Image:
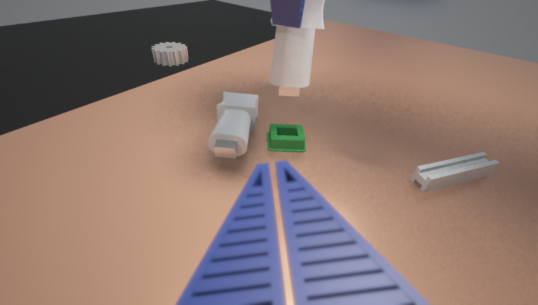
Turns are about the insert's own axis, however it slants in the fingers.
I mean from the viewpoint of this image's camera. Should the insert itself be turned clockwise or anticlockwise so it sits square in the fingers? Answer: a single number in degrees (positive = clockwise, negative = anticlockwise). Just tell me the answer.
+20
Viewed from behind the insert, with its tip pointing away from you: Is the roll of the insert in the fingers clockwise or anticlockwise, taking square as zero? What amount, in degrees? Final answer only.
20° anticlockwise
